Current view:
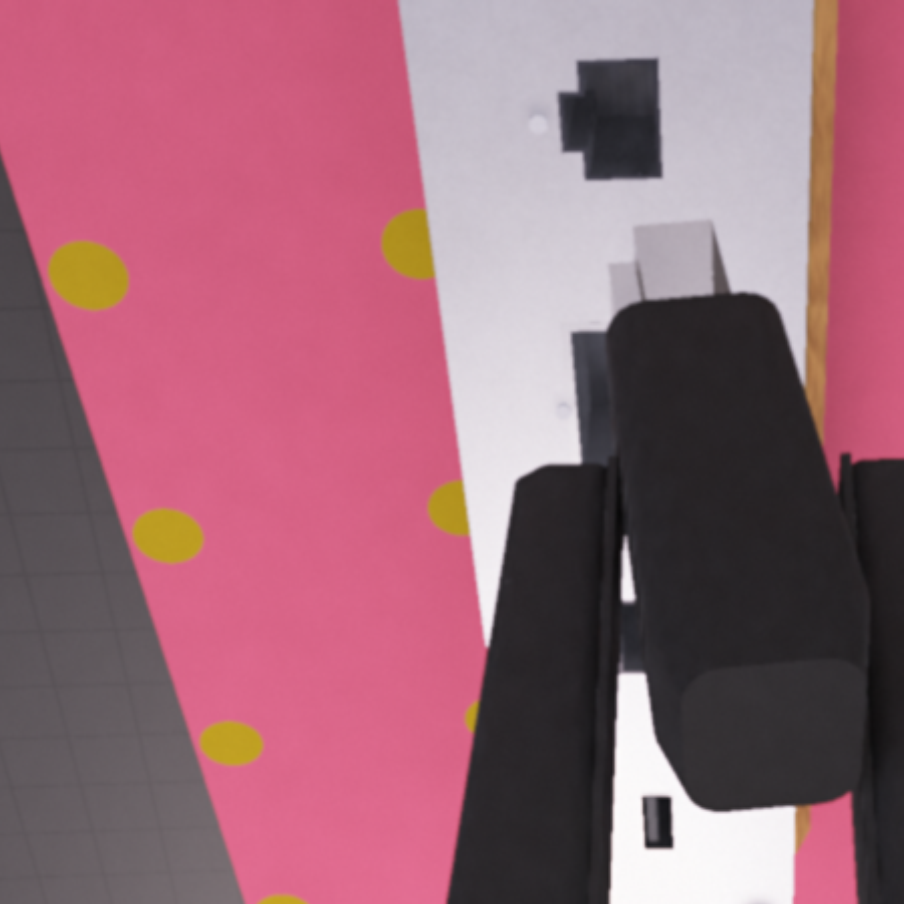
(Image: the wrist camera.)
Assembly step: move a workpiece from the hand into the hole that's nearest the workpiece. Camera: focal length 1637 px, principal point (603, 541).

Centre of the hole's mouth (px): (620, 120)
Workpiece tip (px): (673, 282)
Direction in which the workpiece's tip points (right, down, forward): [-0.07, -0.62, 0.78]
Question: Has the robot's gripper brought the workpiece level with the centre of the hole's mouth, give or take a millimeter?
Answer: No
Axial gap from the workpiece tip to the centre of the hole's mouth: 39.3 mm
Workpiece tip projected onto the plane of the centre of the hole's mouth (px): (681, 91)
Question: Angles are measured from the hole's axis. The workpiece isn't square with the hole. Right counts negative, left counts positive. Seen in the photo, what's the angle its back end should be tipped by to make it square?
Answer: 7°
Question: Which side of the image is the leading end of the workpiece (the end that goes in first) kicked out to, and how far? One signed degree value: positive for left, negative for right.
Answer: 7°
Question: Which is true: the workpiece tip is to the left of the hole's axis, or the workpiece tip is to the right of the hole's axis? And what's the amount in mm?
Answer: 6.1 mm right
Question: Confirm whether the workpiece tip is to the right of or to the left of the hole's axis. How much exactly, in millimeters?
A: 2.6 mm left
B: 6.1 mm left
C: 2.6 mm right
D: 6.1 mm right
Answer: D
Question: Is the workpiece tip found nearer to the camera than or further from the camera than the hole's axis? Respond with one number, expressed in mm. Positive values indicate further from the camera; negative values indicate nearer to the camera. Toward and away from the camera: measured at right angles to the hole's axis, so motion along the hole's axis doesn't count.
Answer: -3.7
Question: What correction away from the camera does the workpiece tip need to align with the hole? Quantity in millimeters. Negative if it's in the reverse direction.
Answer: 3.7
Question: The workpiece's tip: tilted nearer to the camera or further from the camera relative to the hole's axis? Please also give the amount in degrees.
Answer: 1° further
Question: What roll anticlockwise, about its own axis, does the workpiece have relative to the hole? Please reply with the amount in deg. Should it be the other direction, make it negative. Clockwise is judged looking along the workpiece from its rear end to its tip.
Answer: 0
